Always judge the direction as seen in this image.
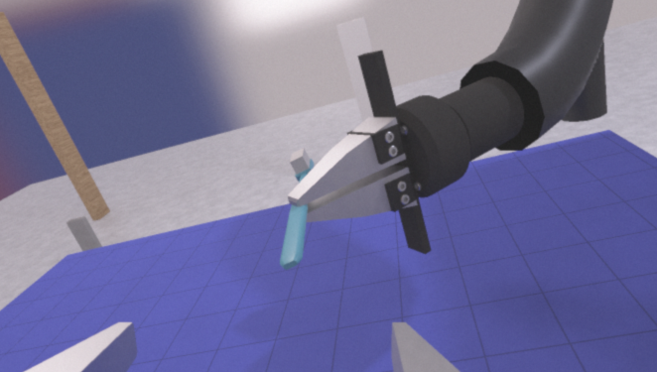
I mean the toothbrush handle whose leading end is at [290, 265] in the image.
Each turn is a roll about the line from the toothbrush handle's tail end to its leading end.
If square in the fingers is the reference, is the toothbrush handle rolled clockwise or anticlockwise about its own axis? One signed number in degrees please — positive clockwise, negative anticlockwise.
-10
